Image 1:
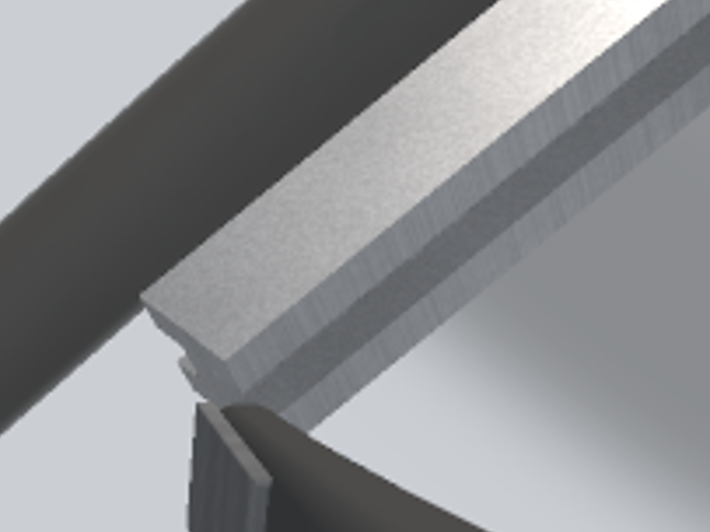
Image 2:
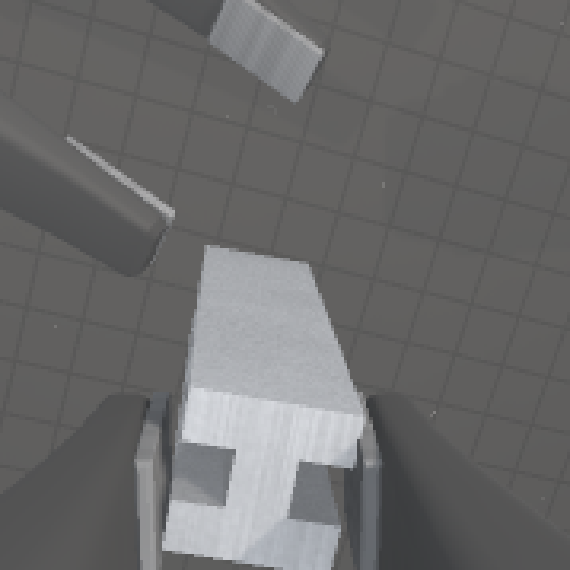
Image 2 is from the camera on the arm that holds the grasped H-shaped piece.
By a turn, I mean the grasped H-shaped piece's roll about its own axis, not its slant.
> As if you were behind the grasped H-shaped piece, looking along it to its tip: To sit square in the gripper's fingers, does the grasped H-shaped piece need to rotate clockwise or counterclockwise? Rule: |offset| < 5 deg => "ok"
counterclockwise
